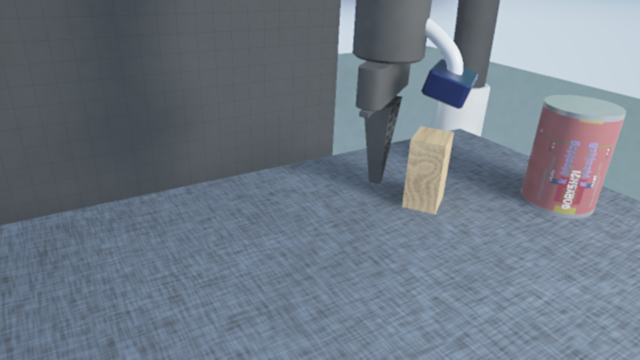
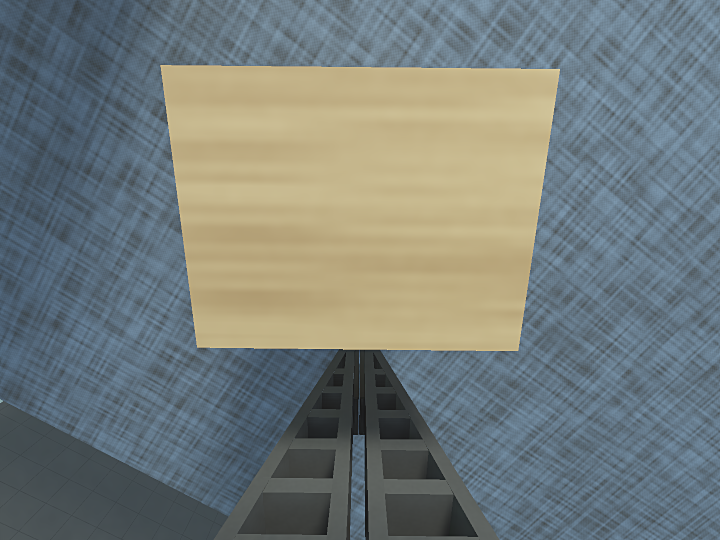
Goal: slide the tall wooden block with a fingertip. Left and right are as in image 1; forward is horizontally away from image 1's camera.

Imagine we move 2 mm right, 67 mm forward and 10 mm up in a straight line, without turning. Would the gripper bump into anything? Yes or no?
No
